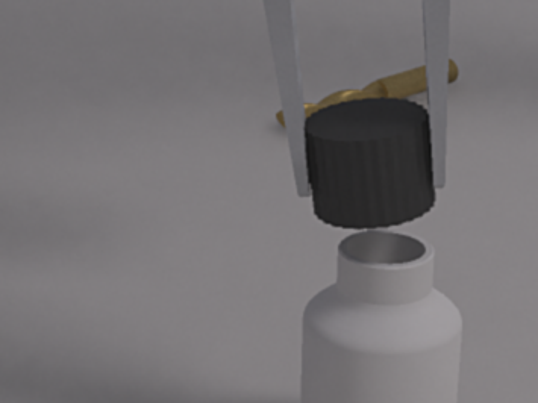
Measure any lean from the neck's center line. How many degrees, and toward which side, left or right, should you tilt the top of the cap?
8 degrees, right
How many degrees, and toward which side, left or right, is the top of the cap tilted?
8 degrees, left
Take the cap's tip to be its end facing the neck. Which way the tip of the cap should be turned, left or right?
It should be turned to the left.
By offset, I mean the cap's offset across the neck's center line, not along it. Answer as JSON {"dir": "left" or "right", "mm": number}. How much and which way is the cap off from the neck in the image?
{"dir": "left", "mm": 3.7}
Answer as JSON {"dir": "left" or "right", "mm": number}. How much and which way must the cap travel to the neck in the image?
{"dir": "right", "mm": 3.7}
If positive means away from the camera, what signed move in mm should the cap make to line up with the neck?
+1.7 mm
